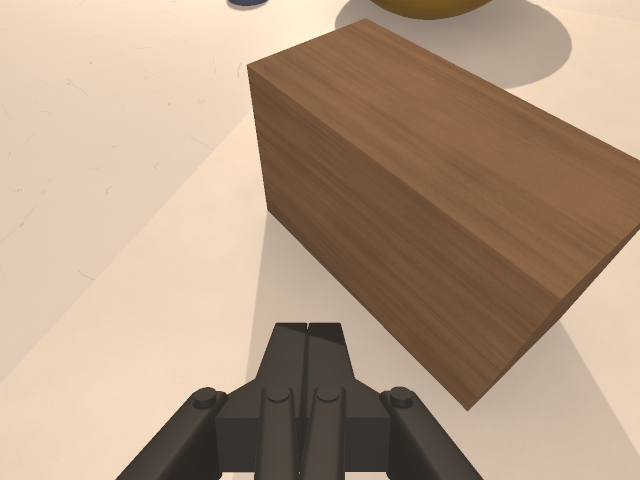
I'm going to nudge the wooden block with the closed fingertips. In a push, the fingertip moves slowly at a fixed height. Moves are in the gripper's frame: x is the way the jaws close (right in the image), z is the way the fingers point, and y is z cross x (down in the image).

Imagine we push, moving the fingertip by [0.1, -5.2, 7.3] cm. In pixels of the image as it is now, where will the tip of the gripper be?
[313, 148]

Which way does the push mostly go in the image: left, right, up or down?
up

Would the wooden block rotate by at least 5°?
Yes
